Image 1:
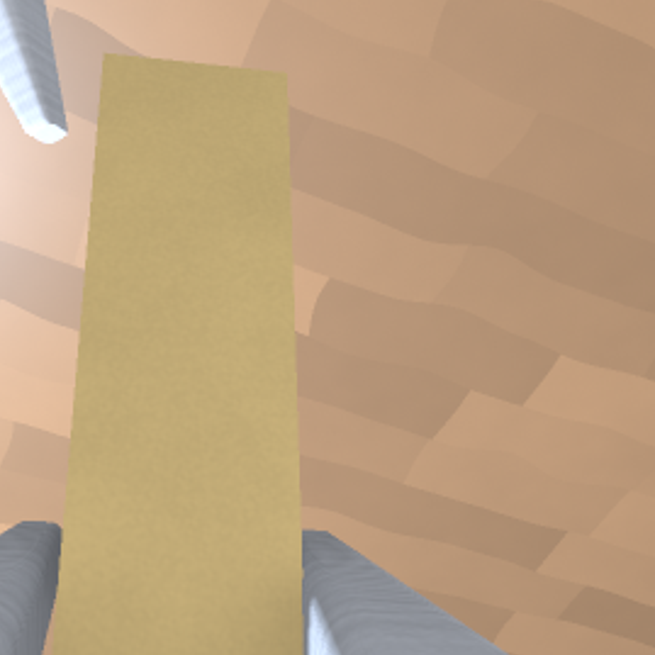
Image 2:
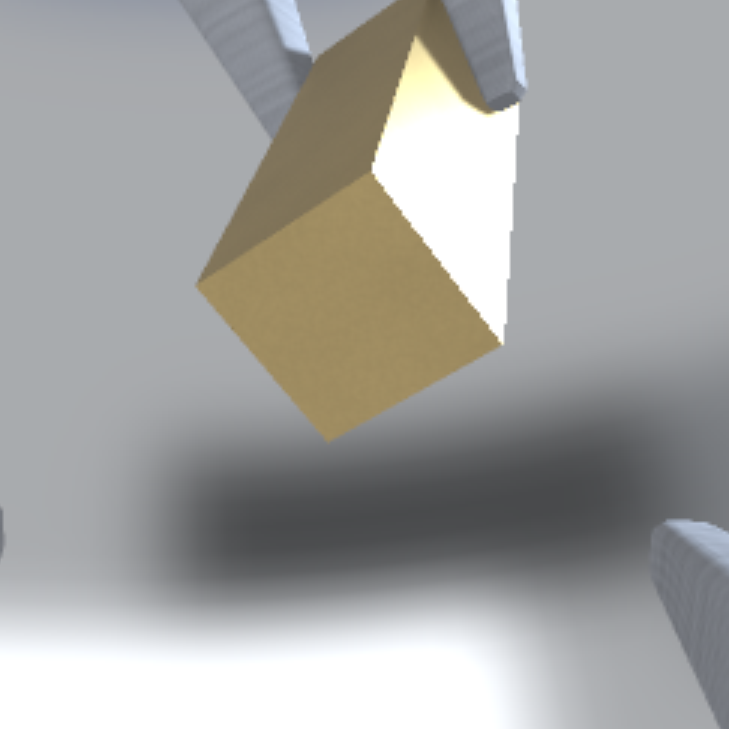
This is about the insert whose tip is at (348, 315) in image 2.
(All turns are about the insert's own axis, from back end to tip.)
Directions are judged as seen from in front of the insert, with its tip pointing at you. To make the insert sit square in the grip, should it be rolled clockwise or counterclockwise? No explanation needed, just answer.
clockwise

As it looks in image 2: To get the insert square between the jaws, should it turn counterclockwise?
no
